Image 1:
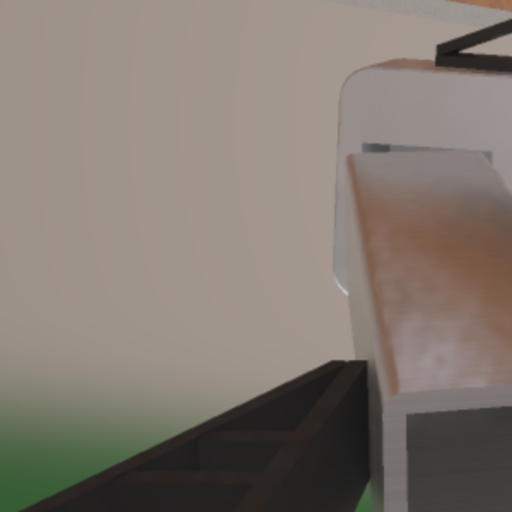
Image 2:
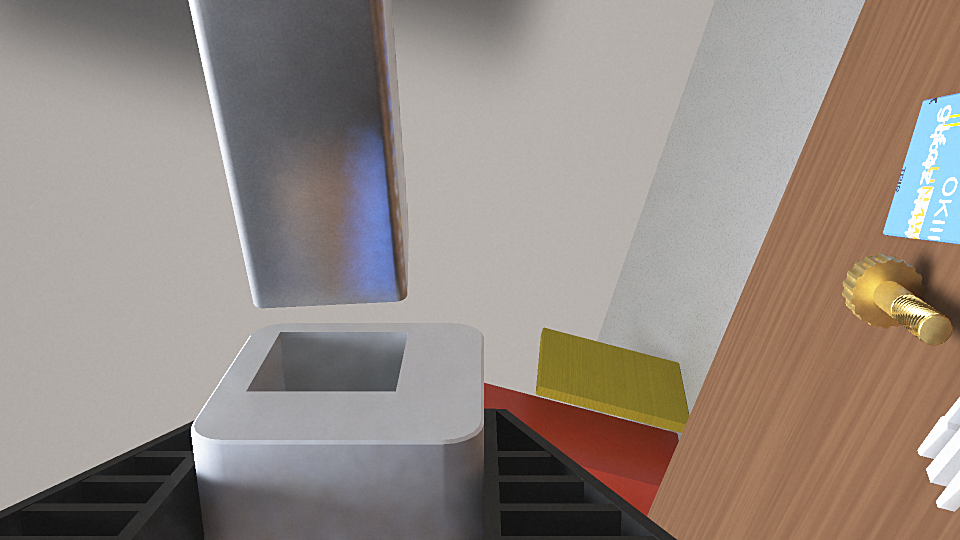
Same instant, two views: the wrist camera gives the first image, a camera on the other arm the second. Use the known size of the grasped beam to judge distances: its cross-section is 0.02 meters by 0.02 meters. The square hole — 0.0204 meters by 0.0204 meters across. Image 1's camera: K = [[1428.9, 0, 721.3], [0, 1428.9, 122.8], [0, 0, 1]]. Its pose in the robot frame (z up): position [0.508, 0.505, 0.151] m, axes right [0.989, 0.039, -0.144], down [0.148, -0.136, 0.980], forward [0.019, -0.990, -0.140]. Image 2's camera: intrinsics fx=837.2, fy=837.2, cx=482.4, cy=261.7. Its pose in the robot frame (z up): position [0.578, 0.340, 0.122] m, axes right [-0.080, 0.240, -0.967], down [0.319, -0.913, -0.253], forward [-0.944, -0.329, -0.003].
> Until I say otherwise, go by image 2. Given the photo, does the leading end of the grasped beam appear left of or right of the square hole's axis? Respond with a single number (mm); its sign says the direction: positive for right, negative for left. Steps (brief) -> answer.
Tip at [336, 261], square hole at [333, 359]
Gap along the axis ≈ 15.9 mm
Pushed straight in, it lands at [342, 365]
Its miss has a component of 8.5 px right
Scale that way ≈ 6.95 px/mm
Offset = 8.5 / 6.95 = 1.2 mm
Answer: 1.2
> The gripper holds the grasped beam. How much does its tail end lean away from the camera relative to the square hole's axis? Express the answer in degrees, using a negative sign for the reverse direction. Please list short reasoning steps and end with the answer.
If it were straight, the grasped beam would be seen about 72° from end-on
It's seen about 56° from end-on
Its tail end leans 72 - 56 = 16° closer to the camera, so its tip points farther from the camera
Answer: -16
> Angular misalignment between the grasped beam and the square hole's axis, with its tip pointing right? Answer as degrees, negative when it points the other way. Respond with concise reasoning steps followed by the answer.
Tip at [336, 261]
30 mm back along its center line: [307, 53]
If it were straight, that would be at [323, 38]
The difference has a component of 16.5 px left
At about 8.26 px/mm, that's 16.5 / 8.26 = 2.0 mm
Its tail end leans asin(2.0 / 30) = 4° that way, so its tip points right
Answer: 4
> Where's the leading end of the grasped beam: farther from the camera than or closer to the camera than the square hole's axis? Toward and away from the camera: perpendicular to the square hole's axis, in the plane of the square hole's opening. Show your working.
Image 2: tip at [336, 261], square hole at [333, 359]
Image 1: tip at [416, 219], square hole at [424, 211]
Let g be the gap along the axis, d the offset away from image 2's camera, and s the offset to the right in image 2
s ≈ 1.2 mm
In image 2 it looks 13.5 mm out along the axis: 0.91 g + 0.42 d = 13.5
In image 1 it looks 1.6 mm out along the axis: 0.26 g + 0.82 d - 0.51 s = 1.6
Solving: g = 15.9 mm, d = -2.4 mm
Answer: closer
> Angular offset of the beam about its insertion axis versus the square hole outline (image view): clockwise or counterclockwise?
counterclockwise
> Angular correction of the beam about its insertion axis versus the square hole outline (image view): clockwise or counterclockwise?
clockwise
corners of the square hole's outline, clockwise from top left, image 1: [361, 142], [492, 151], [486, 279], [356, 271]
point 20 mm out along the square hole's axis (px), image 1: [395, 234]
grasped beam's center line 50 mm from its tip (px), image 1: [449, 308]
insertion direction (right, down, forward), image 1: [0.00, -0.10, 0.99]
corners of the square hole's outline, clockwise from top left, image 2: [280, 331], [408, 331], [395, 391], [246, 391]
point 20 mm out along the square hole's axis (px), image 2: [325, 229]
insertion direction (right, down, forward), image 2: [0.00, 0.95, 0.32]
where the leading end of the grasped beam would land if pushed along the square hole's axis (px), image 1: [437, 202]
